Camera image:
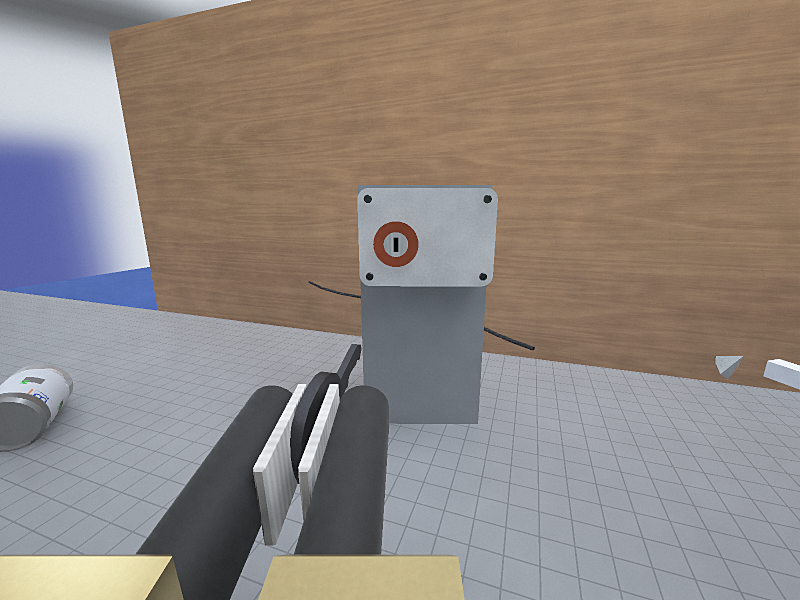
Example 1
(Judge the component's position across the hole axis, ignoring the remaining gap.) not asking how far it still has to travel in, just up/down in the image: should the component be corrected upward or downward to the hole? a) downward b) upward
b

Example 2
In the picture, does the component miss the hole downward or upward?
It misses downward in the picture.

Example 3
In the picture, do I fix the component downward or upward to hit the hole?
Fix it upward in the picture.

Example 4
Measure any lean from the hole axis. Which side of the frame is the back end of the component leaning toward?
Left

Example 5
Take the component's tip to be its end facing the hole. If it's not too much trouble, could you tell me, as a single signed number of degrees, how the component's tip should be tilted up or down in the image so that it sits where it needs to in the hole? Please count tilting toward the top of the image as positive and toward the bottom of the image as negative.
-17°

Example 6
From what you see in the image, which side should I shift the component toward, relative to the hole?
The right

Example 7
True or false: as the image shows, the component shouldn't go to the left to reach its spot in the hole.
True
